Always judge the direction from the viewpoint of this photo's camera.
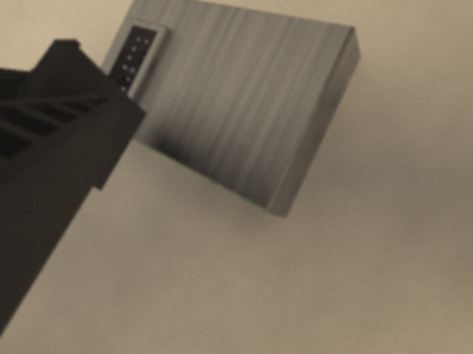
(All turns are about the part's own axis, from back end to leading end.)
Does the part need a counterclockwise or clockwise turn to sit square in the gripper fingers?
Counterclockwise
